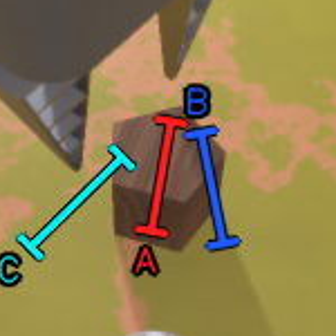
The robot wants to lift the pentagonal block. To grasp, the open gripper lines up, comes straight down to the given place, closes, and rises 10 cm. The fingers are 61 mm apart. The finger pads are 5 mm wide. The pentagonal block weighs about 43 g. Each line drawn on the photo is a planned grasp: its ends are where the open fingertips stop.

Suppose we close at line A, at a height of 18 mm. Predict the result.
It's held firmly, and lifts cleanly.
